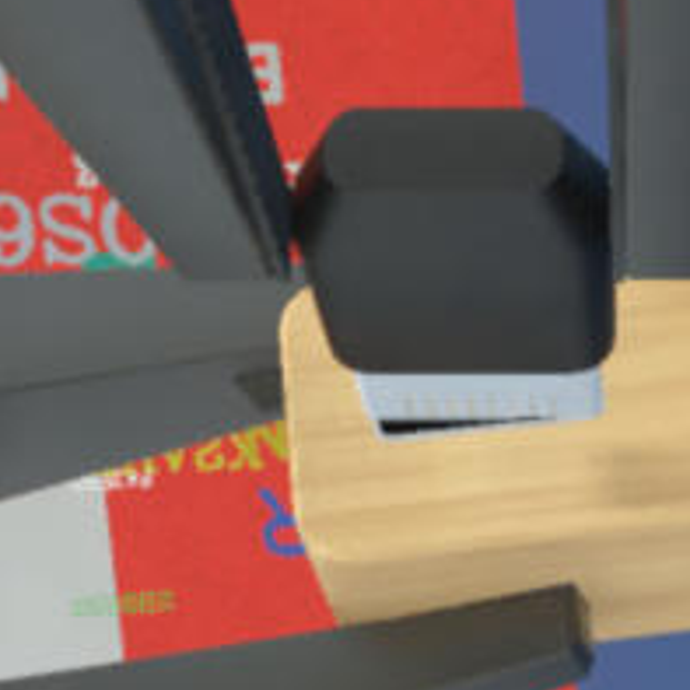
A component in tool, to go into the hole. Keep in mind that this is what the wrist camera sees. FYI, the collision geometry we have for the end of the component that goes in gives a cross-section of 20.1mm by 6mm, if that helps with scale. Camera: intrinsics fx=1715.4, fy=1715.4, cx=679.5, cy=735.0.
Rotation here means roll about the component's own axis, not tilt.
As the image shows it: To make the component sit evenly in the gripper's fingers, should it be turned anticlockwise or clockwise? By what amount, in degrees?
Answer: 0 deg
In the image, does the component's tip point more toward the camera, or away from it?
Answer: away
